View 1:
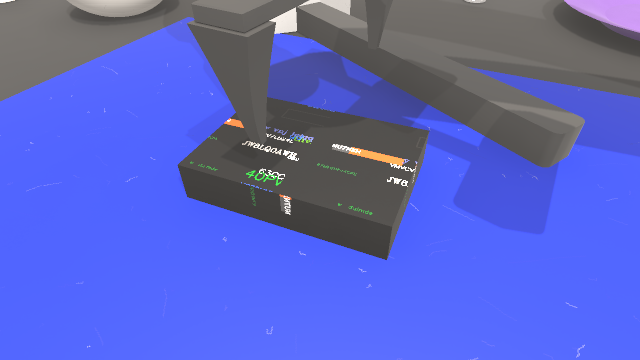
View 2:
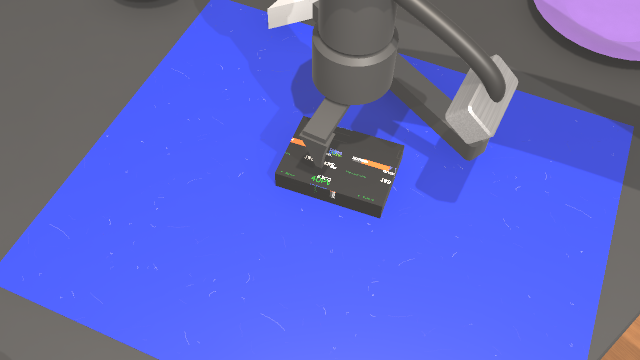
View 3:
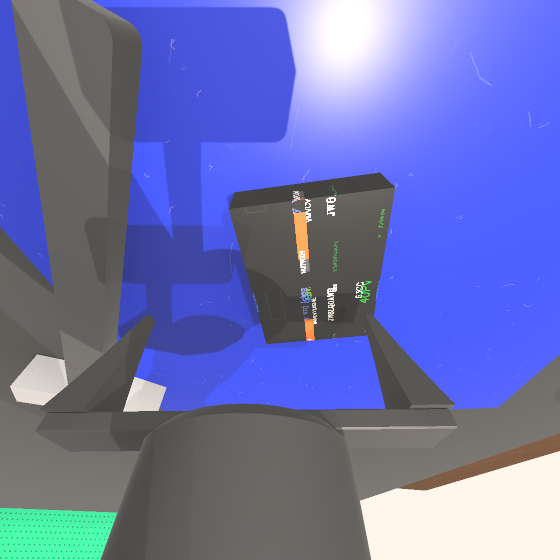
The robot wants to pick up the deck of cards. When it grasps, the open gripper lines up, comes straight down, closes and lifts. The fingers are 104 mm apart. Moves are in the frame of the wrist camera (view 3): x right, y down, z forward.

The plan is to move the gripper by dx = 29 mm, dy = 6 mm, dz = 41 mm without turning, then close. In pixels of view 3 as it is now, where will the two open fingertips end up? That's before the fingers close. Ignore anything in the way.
(230, 317) and (387, 316)

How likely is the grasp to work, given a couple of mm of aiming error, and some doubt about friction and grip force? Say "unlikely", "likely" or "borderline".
likely

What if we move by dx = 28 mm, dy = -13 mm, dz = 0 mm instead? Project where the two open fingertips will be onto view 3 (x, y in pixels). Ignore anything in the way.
(210, 292) and (420, 290)

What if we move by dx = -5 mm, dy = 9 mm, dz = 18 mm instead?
(160, 329) and (344, 328)

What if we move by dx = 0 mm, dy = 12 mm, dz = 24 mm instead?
(174, 332) and (349, 330)

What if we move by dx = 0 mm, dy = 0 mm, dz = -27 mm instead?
(116, 329) and (387, 327)

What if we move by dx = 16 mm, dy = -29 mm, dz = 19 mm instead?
(199, 263) and (380, 262)
